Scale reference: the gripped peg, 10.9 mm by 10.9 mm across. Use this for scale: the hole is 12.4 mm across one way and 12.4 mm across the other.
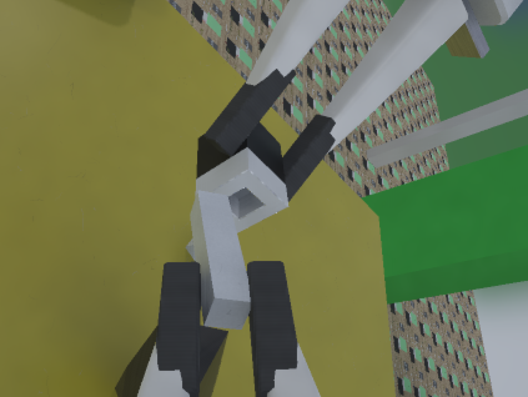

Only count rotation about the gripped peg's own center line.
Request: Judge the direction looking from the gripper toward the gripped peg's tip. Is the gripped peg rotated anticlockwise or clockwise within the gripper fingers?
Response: Clockwise

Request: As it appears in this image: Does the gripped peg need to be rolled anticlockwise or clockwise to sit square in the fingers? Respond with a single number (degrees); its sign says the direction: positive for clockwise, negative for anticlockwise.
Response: -16

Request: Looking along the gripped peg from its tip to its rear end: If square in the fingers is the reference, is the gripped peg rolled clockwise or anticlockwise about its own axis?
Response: Anticlockwise

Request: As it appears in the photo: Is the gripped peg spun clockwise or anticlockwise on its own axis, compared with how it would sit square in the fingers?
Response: Clockwise
